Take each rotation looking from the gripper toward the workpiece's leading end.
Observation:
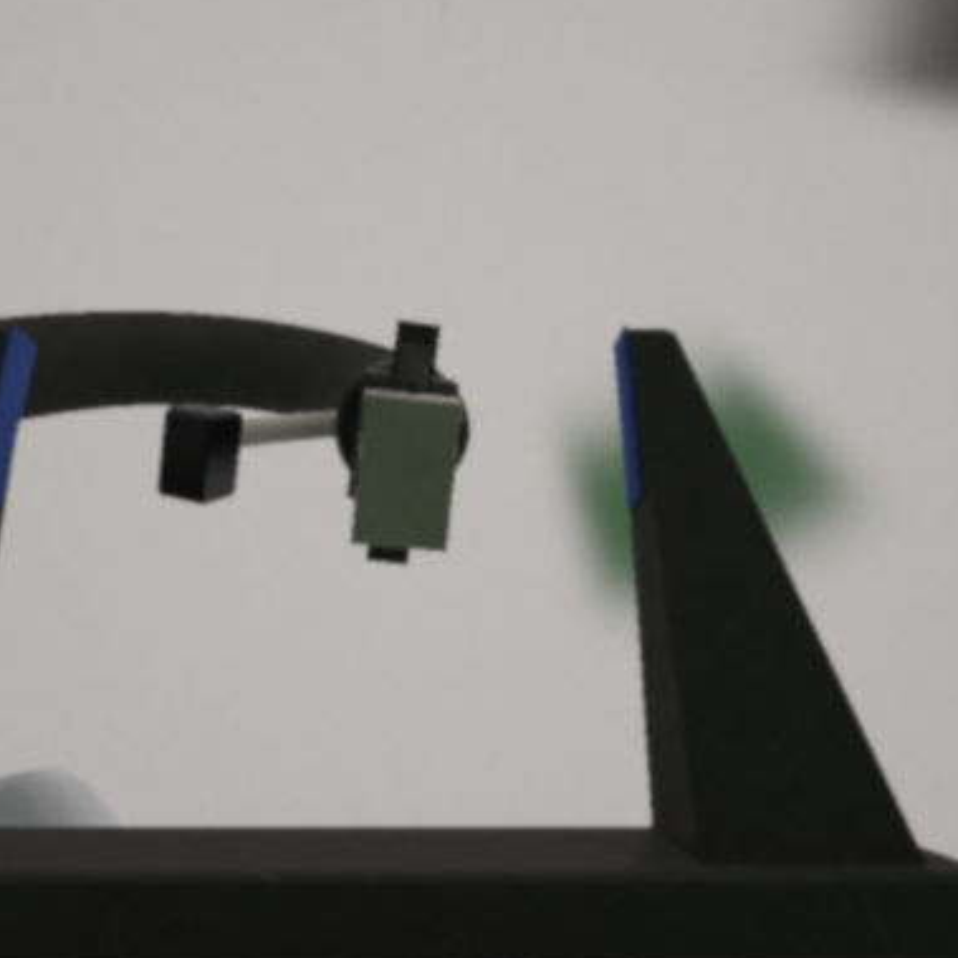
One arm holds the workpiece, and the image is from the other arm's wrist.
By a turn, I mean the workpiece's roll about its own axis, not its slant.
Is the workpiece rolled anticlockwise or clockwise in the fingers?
clockwise
